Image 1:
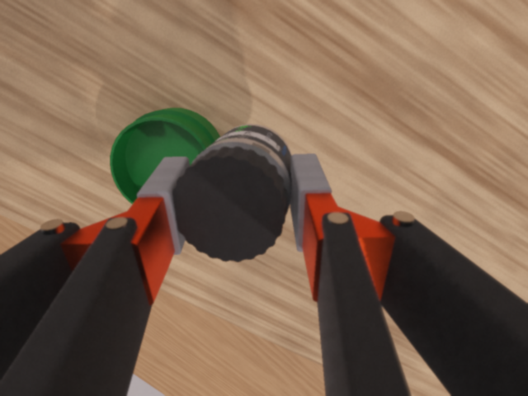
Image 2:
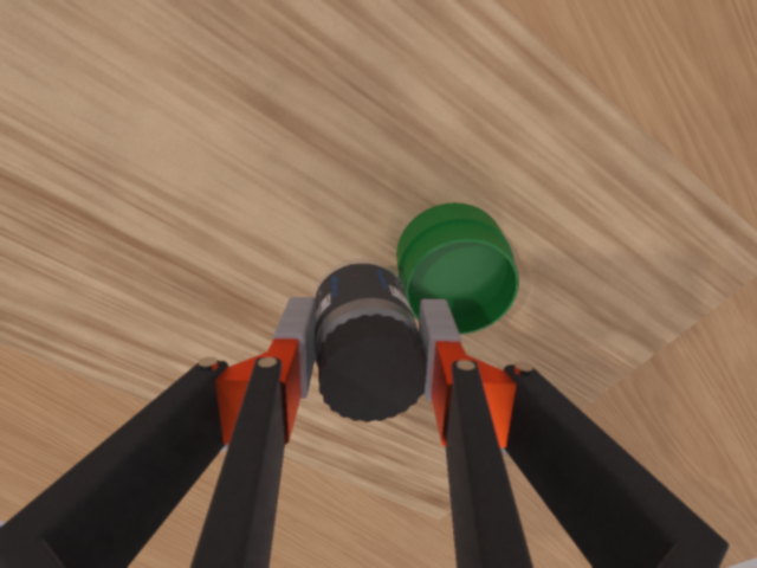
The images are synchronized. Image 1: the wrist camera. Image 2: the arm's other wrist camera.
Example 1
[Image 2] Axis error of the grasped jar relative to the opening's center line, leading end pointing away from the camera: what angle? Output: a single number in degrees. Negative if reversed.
1
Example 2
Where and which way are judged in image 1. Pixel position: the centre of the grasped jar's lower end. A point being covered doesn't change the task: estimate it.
(253, 164)
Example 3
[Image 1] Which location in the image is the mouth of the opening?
(161, 169)
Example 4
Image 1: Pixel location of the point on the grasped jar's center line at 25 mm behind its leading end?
(243, 182)
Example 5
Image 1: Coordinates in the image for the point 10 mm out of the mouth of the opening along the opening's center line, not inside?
(153, 175)
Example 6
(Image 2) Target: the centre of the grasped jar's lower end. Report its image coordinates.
(358, 296)
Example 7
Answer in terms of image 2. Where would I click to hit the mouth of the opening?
(461, 290)
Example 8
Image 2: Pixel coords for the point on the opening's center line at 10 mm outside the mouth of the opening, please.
(466, 304)
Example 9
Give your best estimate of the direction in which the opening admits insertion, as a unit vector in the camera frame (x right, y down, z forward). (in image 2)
[-0.01, -0.52, 0.85]
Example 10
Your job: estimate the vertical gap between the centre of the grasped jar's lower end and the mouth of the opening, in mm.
2.2
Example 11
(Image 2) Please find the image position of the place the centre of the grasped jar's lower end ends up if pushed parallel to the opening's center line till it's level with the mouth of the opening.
(358, 293)
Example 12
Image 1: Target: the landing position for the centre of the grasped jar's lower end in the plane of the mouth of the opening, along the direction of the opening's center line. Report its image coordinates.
(253, 162)
